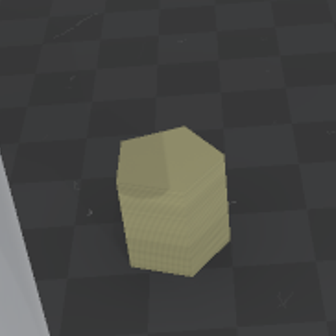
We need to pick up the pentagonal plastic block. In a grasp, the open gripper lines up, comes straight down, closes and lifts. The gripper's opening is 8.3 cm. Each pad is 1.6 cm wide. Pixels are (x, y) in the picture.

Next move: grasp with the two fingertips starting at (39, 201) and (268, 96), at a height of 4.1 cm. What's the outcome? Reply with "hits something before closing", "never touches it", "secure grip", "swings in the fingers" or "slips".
never touches it
